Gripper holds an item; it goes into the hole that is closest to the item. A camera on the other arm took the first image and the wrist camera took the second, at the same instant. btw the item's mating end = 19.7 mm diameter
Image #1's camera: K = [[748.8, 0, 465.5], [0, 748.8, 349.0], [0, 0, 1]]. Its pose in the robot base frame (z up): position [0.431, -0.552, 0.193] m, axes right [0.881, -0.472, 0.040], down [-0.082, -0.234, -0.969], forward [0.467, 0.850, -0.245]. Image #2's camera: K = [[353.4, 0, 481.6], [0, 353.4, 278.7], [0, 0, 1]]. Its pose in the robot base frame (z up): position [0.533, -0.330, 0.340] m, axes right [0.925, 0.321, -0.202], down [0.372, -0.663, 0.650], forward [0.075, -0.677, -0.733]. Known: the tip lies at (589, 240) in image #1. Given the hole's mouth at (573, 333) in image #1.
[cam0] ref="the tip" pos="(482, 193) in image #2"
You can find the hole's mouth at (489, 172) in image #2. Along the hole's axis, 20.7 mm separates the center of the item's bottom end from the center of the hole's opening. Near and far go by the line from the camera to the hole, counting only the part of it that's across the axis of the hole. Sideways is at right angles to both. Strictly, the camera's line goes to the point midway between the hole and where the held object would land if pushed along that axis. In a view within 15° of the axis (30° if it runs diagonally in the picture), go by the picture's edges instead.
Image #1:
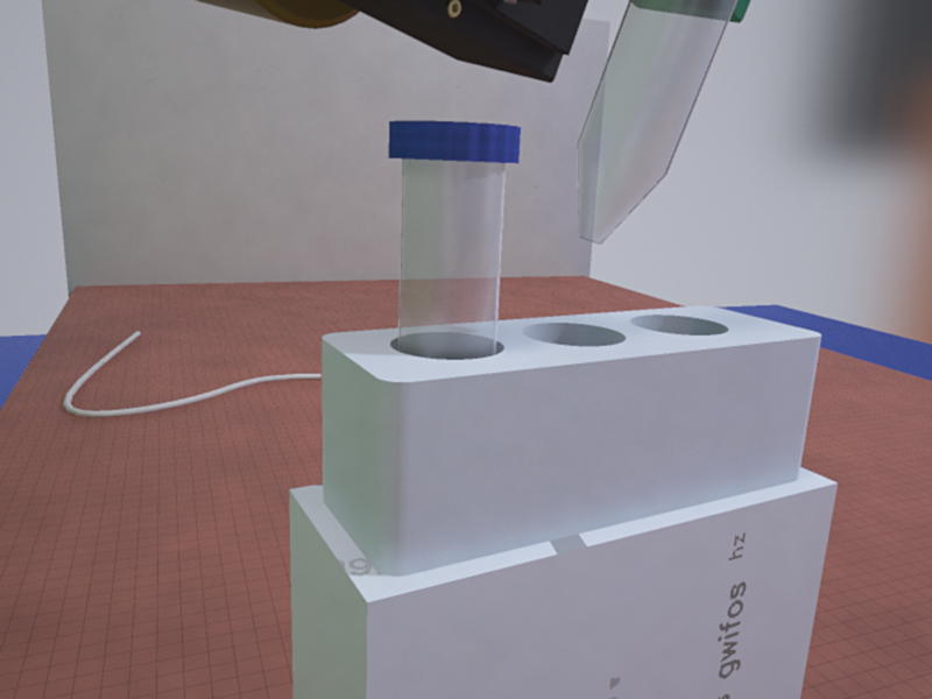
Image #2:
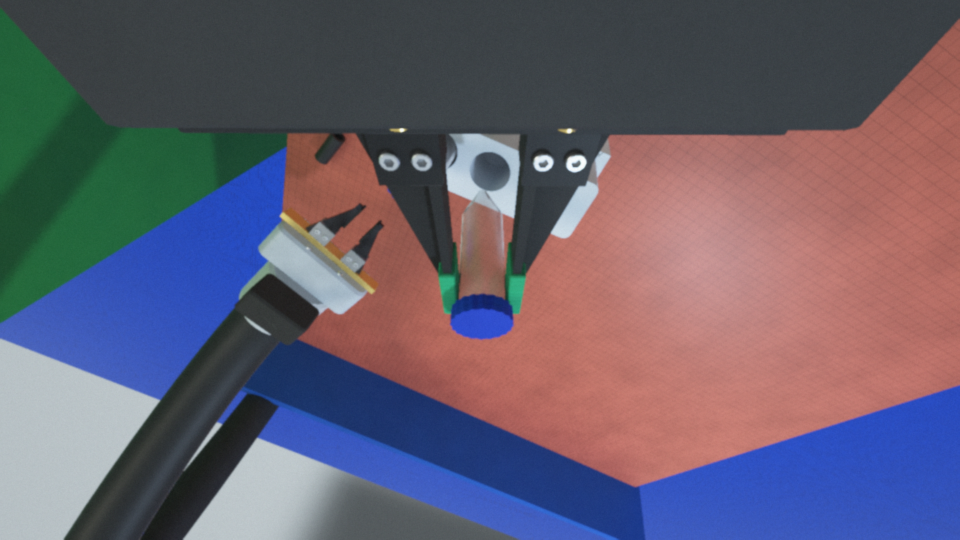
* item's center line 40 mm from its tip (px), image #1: (663, 50)

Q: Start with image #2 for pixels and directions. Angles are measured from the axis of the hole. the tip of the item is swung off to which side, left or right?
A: left

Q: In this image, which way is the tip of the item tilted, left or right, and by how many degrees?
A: Left, 15 degrees
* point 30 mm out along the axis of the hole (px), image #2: (478, 198)

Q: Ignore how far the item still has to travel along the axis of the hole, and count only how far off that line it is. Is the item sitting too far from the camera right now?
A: Yes

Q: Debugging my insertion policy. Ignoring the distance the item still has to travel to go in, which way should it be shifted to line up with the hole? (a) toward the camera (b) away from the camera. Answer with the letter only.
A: a
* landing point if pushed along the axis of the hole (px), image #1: (582, 335)
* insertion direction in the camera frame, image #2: [0.20, -0.65, 0.73]
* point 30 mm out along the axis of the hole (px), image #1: (583, 195)

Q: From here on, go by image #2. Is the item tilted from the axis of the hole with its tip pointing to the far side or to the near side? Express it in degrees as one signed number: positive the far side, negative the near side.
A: -8
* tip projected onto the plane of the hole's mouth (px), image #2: (489, 176)
